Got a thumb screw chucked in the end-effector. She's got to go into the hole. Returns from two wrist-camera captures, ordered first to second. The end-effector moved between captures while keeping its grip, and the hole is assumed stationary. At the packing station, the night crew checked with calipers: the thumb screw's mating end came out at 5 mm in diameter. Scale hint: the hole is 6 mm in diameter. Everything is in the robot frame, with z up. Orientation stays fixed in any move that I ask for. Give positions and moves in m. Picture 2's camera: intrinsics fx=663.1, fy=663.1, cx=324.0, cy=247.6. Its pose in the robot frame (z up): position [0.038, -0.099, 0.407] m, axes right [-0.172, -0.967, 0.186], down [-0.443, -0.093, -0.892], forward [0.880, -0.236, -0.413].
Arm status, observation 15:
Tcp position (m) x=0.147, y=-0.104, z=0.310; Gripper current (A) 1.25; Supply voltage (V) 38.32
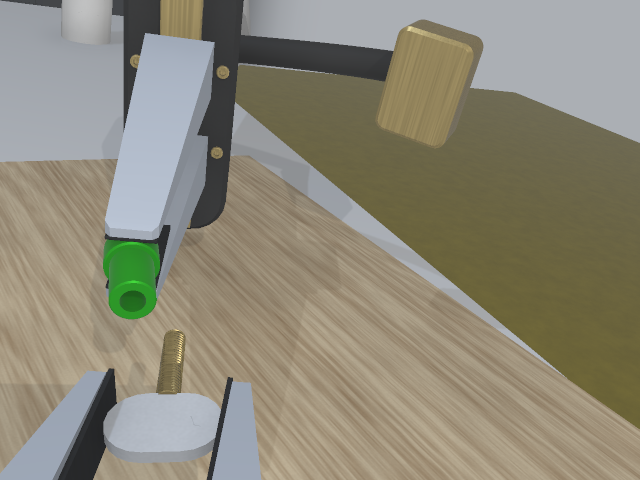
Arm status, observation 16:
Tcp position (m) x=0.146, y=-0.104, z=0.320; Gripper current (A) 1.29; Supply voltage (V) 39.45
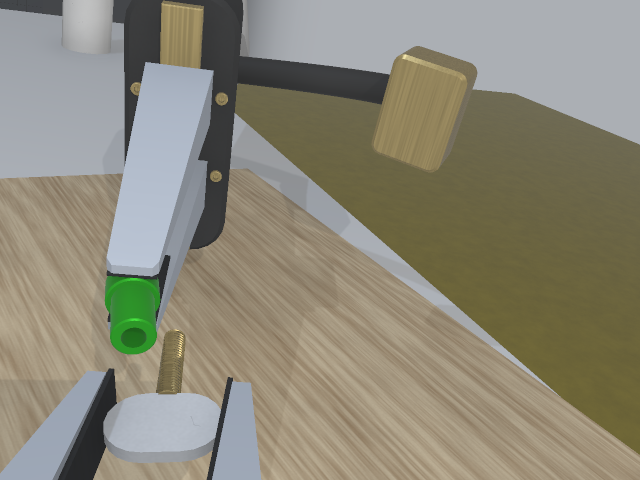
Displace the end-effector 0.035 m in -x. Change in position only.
x=-0.035, y=0.000, z=0.000
